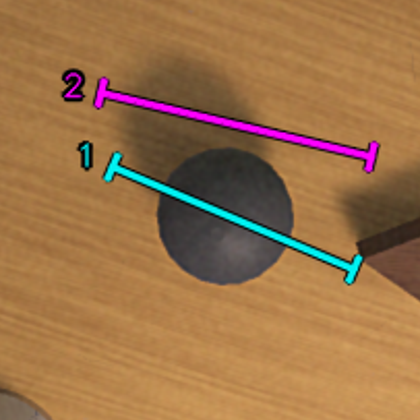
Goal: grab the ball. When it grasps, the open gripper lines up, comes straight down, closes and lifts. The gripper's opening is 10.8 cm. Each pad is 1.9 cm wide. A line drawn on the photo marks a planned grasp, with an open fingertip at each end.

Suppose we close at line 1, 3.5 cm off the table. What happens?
It's held firmly, and lifts cleanly.
